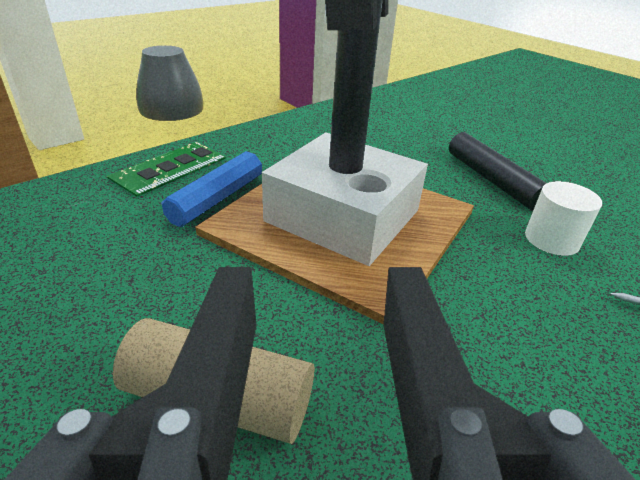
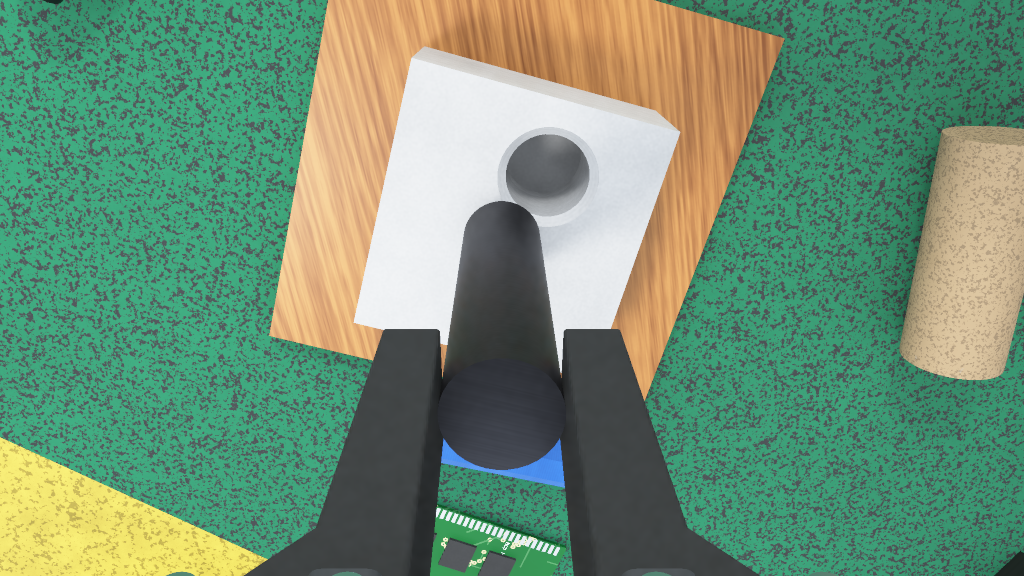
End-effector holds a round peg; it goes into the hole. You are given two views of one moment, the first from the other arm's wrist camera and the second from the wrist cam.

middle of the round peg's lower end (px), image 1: [345, 165]
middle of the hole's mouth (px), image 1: [368, 180]
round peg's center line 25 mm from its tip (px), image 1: [350, 120]
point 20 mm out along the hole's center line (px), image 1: [372, 143]
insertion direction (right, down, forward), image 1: [-0.05, 0.80, 0.60]
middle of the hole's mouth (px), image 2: [548, 178]
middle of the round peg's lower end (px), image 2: [501, 238]
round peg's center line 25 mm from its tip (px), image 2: [501, 276]
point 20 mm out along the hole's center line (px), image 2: [553, 201]
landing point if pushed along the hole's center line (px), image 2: [501, 238]
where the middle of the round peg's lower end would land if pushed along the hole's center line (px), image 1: [345, 166]

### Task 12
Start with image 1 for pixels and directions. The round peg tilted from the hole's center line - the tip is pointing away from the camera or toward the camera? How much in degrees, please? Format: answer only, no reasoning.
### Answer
0.0°

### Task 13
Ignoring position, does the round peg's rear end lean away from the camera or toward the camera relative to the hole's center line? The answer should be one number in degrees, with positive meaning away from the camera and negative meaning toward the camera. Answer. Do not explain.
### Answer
0.0

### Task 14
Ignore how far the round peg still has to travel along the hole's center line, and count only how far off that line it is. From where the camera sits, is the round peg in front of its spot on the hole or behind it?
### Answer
behind

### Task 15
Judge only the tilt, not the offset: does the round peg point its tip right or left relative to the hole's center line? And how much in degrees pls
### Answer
0.0°

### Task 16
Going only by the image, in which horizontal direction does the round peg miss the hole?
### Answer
Leftward
